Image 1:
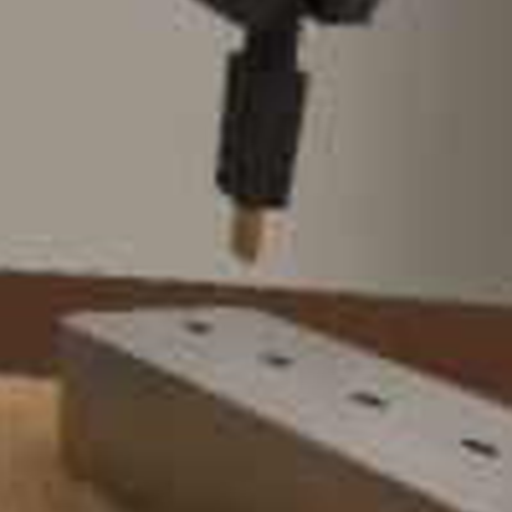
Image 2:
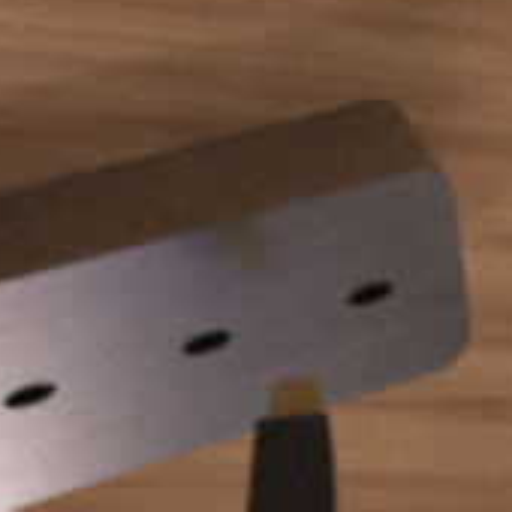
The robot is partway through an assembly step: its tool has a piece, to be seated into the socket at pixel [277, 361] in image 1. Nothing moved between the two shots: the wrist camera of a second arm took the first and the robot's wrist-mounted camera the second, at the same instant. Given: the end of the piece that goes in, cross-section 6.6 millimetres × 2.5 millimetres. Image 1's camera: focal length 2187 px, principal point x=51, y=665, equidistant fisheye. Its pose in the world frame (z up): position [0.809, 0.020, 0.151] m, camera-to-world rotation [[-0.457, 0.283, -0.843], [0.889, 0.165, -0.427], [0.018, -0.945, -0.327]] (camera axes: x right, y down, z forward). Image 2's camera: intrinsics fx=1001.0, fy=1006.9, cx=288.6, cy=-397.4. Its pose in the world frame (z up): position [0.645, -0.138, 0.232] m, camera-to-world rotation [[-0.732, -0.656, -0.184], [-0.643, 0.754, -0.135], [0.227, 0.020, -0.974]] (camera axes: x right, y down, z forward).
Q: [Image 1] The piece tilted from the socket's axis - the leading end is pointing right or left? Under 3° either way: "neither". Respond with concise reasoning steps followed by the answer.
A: Leading end at x=242, y=254
20 mm back along its center line: x=263, y=103
If it were straight, that would be at x=248, y=95
The difference has a component of 15.3 px right
At about 8.17 px/mm, that's 15.3 / 8.17 = 1.9 mm
Its back end leans asin(1.9 / 20) = 5° that way, so its leading end points left
=> Left
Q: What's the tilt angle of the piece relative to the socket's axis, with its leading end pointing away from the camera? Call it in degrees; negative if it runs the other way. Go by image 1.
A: 13
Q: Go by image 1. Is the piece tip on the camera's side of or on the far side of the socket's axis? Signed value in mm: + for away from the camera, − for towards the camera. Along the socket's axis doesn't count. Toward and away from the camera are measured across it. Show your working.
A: Image 1: leading end at x=242, y=254, socket at x=277, y=361
Image 2: leading end at x=296, y=386, socket at x=206, y=342
Let g be the gap along the axis, d the offset away from image 1's camera, and s the offset to the right in image 1
s ≈ -4.8 mm
In image 1 it looks 13.2 mm out along the axis: 0.98 g + 0.19 d = 13.2
In image 2 it looks 9.7 mm across the axis (right is positive): 0.86 d - 0.51 s = 9.7
Solving: g = 11.8 mm, d = 8.4 mm
=> 8.4
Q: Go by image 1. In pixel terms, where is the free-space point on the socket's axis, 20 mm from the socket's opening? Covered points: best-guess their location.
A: x=284, y=199
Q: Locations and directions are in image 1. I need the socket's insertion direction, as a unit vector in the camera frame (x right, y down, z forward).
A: [-0.02, 0.94, 0.33]
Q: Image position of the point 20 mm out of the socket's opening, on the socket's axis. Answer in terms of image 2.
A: x=232, y=471
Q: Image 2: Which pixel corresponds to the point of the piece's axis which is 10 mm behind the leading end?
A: x=294, y=456
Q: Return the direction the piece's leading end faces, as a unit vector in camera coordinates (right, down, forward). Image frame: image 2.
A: [0.02, -0.03, 1.00]
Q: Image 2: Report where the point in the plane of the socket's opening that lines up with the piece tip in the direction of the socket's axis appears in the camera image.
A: x=275, y=318
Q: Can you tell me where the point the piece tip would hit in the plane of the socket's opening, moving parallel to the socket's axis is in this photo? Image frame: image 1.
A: x=239, y=347
